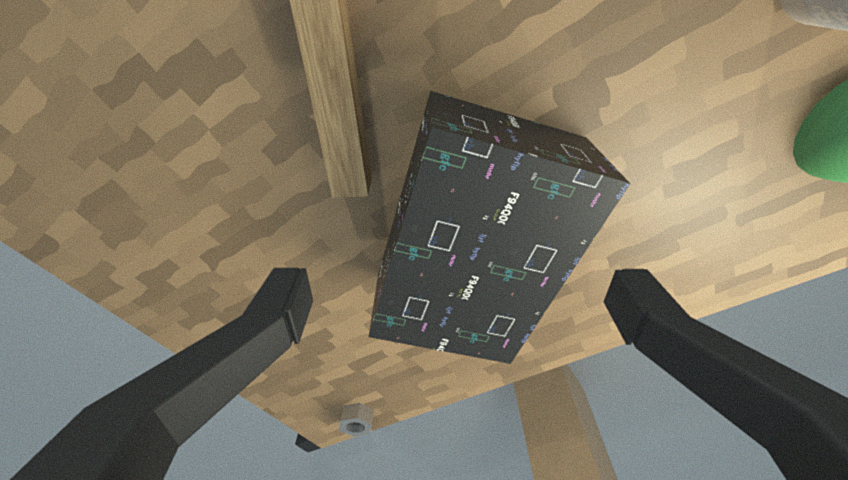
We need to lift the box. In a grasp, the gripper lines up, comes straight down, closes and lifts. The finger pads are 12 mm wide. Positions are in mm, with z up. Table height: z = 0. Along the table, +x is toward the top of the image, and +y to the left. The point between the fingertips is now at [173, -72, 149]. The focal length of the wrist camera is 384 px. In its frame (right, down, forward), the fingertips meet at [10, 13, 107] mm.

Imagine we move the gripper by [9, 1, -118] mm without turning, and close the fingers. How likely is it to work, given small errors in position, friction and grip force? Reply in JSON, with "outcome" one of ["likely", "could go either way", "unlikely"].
{"outcome": "unlikely"}
